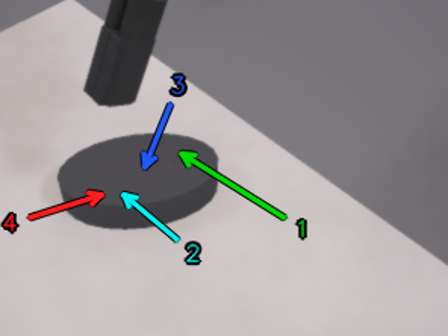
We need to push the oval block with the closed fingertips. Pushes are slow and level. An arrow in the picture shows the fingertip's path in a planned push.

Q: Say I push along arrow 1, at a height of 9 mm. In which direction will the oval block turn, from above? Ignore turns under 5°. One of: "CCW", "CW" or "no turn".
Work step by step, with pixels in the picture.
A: The push goes from (284, 217) to (181, 153).
In the picture, it goes mostly left.
The center of mass is at (140, 179).
The push's line passes above the center of mass.
Pushing left, above the center of mass, turns it counterclockwise.
Answer: CCW
